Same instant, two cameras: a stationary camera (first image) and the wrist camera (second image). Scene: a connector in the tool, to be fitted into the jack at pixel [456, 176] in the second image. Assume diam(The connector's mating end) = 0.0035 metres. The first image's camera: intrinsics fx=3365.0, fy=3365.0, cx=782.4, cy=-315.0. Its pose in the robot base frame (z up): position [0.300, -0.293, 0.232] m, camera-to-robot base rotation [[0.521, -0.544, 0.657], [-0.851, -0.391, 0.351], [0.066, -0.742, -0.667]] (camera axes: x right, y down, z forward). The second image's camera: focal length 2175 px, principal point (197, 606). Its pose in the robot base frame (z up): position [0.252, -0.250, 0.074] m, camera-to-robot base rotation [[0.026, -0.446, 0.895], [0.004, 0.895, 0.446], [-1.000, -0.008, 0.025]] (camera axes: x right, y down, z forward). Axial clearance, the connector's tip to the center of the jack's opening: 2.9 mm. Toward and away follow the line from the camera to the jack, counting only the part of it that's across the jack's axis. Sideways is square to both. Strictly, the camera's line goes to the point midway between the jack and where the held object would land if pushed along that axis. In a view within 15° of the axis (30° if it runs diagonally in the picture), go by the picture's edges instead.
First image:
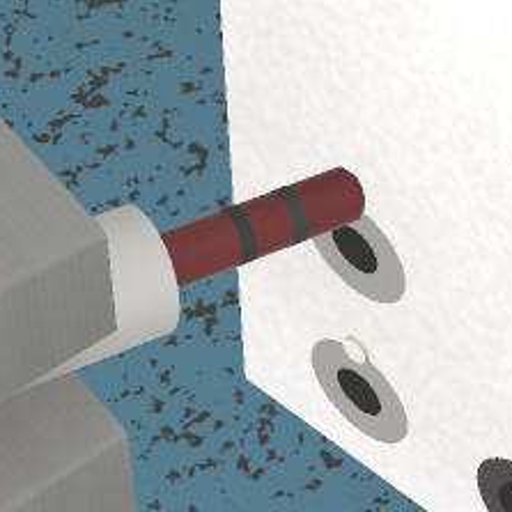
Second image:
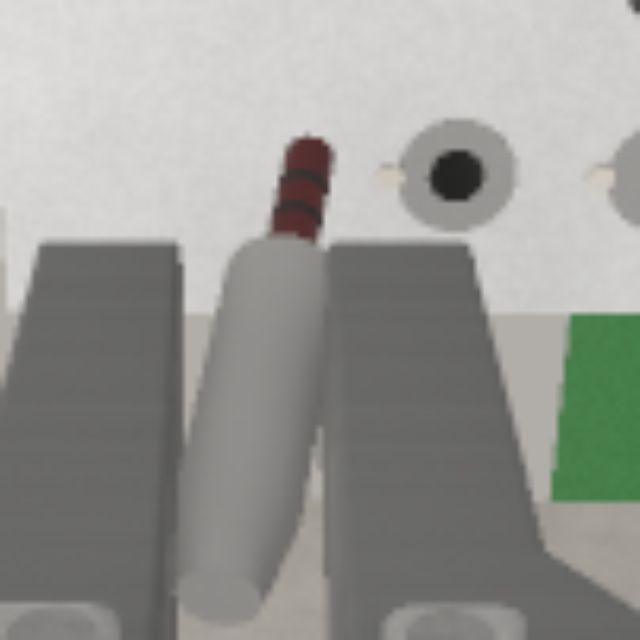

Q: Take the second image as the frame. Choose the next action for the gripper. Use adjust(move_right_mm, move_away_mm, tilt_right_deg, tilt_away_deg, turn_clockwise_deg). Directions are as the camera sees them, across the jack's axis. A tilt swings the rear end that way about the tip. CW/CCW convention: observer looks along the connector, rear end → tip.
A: adjust(10.0, 4.6, 11, -16, 0)
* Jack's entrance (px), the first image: (354, 248)
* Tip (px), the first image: (354, 191)
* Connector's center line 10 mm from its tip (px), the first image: (208, 246)
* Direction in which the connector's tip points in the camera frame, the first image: [0.80, -0.24, 0.55]
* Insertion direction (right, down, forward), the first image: [0.61, -0.50, 0.62]
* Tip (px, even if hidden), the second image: (310, 151)
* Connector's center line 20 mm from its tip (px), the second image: (271, 340)
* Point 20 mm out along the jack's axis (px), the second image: (480, 288)
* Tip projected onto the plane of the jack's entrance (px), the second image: (310, 137)
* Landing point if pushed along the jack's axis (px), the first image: (386, 163)

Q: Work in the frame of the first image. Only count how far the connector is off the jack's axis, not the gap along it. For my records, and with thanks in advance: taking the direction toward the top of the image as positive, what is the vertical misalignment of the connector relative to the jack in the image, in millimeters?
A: +2.7 mm

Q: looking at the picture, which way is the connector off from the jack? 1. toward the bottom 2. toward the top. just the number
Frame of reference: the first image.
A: 2
